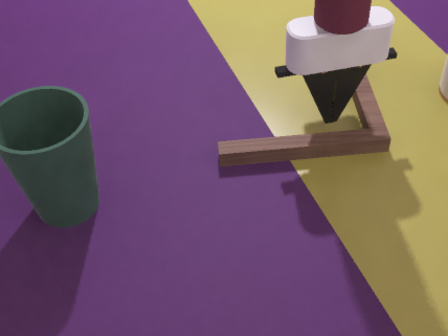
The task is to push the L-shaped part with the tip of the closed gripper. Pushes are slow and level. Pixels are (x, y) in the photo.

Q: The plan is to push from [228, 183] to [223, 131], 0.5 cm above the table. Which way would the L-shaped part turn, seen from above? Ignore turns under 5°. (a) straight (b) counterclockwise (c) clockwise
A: c
